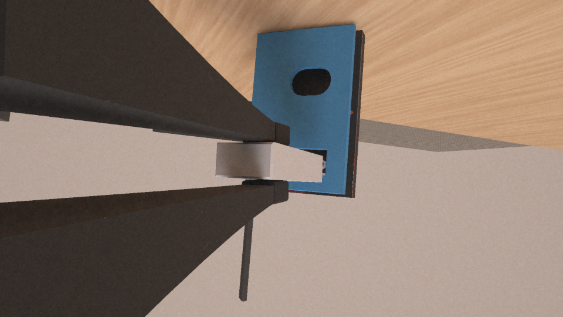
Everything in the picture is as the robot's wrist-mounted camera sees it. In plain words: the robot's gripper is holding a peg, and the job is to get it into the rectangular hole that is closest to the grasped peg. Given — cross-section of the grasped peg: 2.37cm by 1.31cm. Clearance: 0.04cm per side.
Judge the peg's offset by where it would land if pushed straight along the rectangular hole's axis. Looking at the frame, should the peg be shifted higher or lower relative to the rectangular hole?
Higher

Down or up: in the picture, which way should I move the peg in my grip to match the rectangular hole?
up

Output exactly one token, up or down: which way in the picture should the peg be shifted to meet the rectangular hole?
up

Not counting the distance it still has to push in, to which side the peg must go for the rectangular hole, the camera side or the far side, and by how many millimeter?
To the far side, 3 mm.

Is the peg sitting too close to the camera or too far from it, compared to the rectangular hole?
Too close

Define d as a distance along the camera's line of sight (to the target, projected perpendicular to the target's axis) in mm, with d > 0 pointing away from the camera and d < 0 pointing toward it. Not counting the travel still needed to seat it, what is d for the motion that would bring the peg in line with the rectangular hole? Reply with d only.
3
